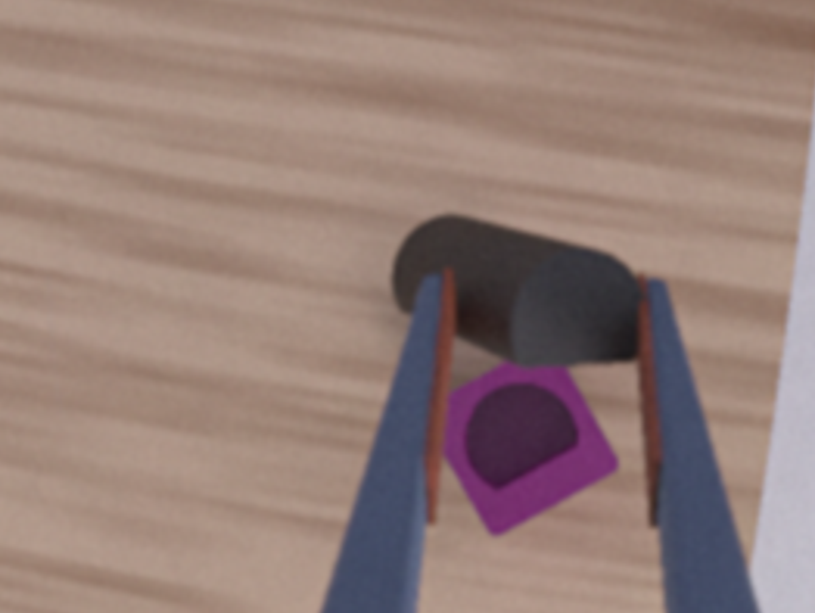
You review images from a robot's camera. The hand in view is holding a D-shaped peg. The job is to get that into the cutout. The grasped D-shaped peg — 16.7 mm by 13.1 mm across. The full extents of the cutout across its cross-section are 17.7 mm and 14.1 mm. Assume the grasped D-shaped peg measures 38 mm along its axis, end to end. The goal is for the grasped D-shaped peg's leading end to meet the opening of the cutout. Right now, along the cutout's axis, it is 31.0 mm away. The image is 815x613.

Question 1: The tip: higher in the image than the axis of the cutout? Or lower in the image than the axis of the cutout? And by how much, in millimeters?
higher, 24 mm

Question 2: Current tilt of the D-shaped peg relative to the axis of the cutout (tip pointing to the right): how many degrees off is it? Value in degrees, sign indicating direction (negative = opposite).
-24.6

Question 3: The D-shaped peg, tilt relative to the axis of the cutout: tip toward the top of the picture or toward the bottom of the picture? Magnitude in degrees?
up, 10.4°

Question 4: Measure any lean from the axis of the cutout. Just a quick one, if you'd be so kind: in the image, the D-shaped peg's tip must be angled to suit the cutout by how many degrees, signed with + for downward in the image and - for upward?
+10.4°

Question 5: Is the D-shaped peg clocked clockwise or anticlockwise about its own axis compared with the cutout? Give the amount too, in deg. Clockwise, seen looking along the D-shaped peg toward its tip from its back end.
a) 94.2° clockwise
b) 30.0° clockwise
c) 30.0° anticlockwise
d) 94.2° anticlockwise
b

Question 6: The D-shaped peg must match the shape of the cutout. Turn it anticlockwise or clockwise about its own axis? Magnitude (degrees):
anticlockwise, 30.0°
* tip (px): [449, 275]
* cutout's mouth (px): [521, 439]
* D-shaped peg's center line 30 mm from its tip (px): [548, 311]
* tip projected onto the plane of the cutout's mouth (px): [459, 286]
